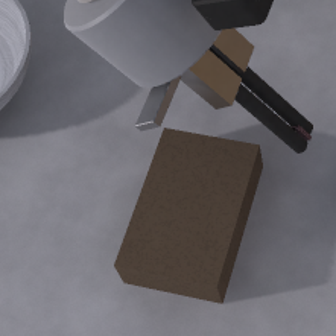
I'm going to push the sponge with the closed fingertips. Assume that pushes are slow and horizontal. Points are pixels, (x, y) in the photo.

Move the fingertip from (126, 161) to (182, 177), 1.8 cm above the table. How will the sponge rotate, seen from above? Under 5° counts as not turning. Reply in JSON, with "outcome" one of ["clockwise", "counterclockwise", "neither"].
{"outcome": "clockwise"}
